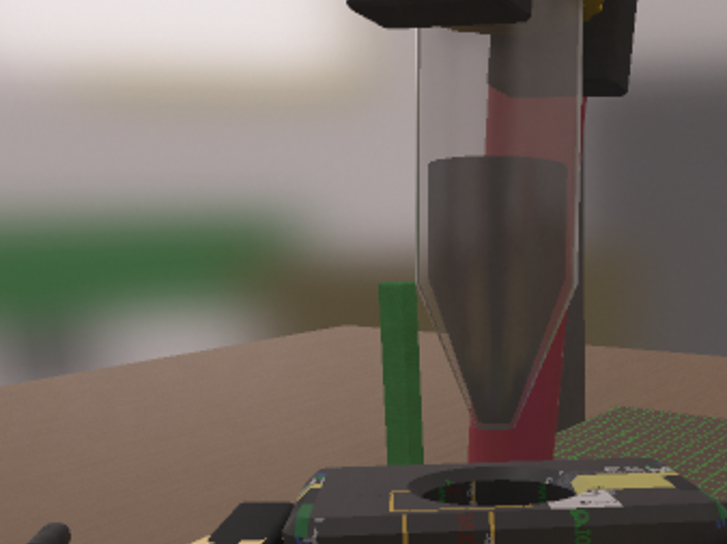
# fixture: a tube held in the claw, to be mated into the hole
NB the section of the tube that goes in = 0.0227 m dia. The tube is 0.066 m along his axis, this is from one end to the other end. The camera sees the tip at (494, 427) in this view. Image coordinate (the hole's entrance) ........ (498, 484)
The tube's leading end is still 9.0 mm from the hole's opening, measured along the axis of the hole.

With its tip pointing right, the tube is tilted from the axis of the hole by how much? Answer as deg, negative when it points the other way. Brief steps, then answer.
Tip at (494, 427)
50 mm back along its center line: (498, 66)
If it were straight, that would be at (490, 65)
The difference has a component of 8.0 px right
At about 7.31 px/mm, that's 8.0 / 7.31 = 1.1 mm
Its back end leans asin(1.1 / 50) = 1° that way, so its tip points left
Answer: -1
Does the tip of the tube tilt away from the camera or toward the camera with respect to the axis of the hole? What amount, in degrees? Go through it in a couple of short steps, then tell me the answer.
If it were straight, the tube would be seen about 81° from end-on
It's seen about 81° from end-on
Its back end leans 81 - 81 = 0°
Answer: 0°
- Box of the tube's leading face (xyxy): [475, 424, 514, 430]
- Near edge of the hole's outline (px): (498, 502)
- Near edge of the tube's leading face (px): (494, 430)
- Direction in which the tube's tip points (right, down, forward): [-0.01, 0.99, 0.12]
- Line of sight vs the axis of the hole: 77°
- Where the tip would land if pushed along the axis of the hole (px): (495, 488)
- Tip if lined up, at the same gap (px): (497, 424)
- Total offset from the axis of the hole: 2.9 mm
